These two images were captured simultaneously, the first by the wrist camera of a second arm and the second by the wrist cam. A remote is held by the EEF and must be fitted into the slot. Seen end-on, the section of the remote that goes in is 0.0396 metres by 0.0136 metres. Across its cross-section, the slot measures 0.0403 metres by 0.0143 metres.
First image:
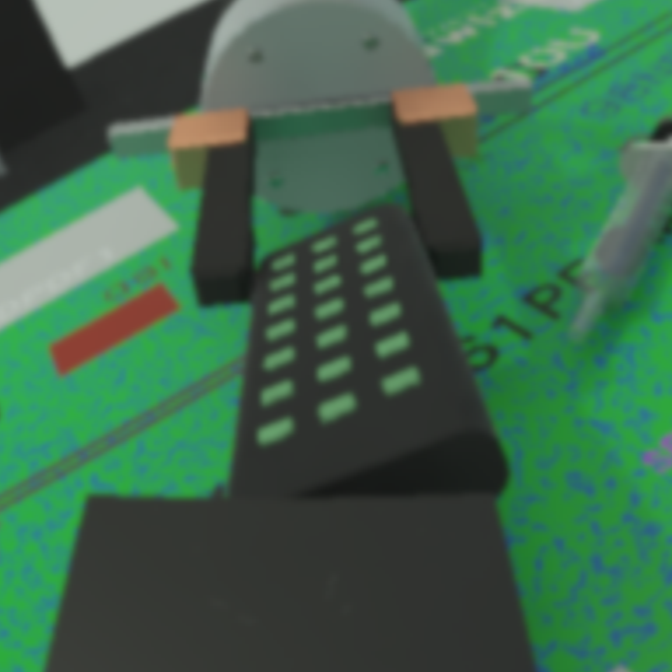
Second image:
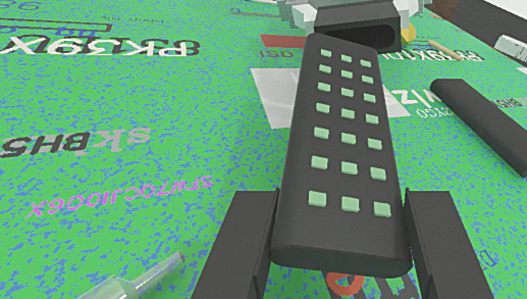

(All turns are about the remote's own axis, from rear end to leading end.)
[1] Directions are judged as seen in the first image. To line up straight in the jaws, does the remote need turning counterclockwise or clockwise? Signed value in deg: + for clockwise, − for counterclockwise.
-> 18
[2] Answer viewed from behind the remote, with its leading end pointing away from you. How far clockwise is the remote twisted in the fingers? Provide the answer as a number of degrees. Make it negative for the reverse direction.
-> 18
